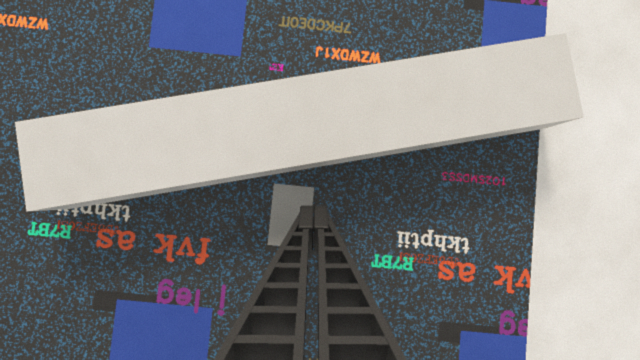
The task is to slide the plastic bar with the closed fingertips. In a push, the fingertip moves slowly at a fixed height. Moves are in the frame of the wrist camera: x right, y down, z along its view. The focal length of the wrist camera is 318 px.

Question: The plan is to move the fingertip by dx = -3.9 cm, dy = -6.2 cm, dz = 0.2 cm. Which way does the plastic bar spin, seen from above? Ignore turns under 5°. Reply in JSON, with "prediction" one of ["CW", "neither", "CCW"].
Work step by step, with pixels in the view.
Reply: The push goes from (313, 216) to (239, 98).
In the view, it goes mostly up.
The center of mass is at (305, 125).
The push's line passes left of the center of mass.
Pushing up, left of the center of mass, turns it clockwise.
Answer: {"prediction": "CW"}
